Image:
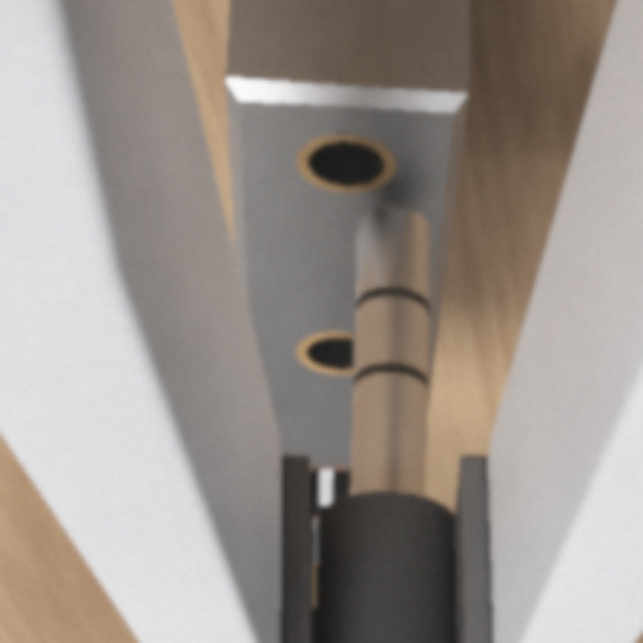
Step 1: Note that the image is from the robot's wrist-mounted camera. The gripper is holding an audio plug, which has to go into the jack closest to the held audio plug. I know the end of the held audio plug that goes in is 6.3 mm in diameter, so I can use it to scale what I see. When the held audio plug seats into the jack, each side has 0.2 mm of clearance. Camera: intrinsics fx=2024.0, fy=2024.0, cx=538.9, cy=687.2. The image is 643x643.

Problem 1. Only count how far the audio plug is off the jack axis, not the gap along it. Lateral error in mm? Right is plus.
4.3 mm
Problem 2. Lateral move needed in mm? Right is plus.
-4.3 mm
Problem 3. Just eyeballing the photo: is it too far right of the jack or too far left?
It's too far right.
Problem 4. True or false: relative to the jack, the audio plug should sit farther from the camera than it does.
False
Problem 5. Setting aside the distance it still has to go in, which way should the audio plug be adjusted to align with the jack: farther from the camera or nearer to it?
Nearer
